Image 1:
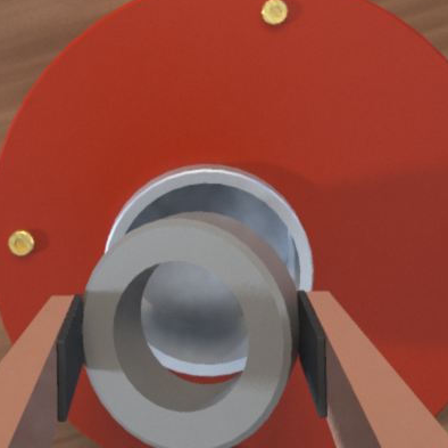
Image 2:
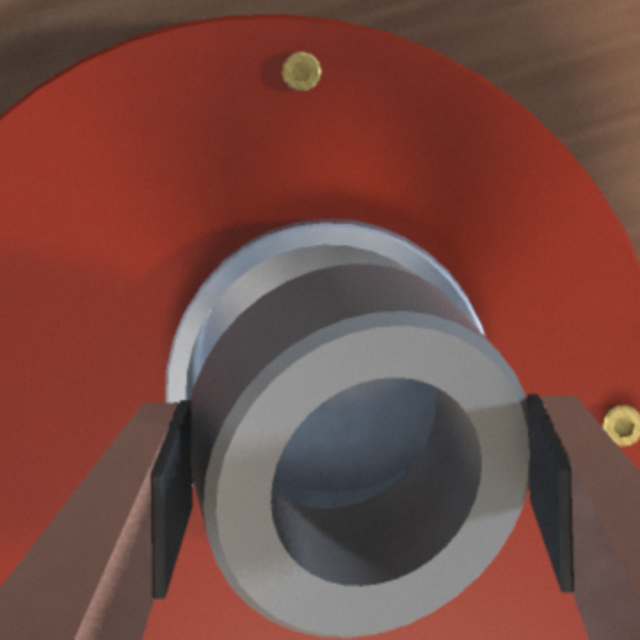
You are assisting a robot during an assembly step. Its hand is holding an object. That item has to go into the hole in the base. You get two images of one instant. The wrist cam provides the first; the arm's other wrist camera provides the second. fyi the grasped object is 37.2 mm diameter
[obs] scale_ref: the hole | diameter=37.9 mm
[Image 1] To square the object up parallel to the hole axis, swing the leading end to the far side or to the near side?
near side
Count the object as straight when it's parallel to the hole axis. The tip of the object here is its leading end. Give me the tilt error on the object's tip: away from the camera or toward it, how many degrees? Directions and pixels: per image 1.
Away from the camera, 14°
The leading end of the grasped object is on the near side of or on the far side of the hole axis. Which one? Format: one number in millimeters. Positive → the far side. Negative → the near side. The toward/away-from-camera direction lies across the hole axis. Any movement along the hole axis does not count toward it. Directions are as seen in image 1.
1.4
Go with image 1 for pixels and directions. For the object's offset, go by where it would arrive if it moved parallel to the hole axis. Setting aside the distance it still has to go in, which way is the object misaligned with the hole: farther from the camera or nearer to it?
Farther
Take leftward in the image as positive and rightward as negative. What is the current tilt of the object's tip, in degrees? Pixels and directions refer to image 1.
-16°
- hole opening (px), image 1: x=208, y=274
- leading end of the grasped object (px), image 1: x=200, y=315
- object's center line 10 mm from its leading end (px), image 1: x=185, y=329
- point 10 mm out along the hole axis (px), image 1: x=209, y=296
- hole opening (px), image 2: x=329, y=391
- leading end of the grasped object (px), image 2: x=342, y=414
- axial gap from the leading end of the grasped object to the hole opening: 14.6 mm
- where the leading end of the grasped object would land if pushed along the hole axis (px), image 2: x=343, y=379
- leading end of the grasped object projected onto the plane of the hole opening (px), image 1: x=199, y=282
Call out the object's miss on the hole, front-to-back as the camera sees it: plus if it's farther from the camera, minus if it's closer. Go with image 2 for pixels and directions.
-1.6 mm
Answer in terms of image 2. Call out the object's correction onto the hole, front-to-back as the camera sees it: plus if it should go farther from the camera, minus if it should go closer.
+1.6 mm
